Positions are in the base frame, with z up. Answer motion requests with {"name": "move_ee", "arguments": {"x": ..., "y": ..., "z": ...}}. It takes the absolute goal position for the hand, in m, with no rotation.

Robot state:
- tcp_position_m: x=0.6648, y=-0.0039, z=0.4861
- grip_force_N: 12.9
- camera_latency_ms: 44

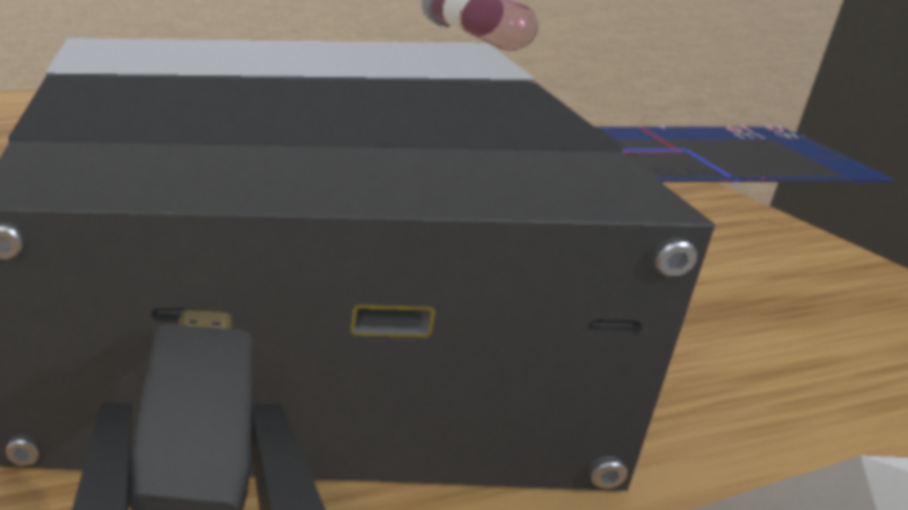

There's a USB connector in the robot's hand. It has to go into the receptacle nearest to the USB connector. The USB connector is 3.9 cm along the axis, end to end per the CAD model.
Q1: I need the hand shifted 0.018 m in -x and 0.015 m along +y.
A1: {"name": "move_ee", "arguments": {"x": 0.6468, "y": 0.0111, "z": 0.4861}}
